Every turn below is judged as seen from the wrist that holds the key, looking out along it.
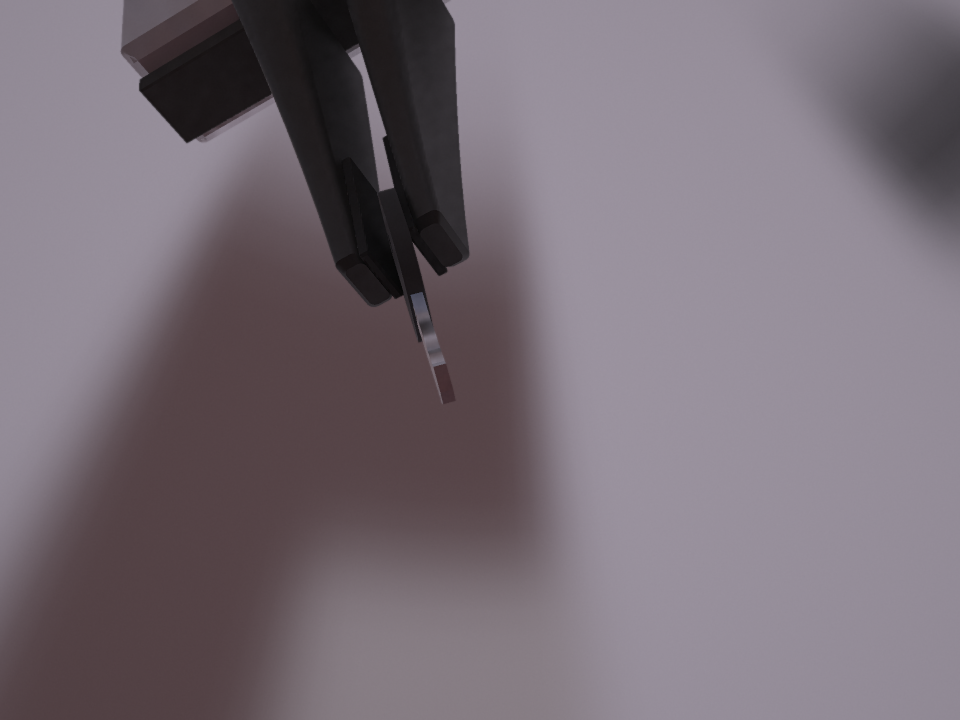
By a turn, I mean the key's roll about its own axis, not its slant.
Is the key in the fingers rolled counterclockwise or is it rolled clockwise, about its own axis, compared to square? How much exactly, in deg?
counterclockwise, 19.3°
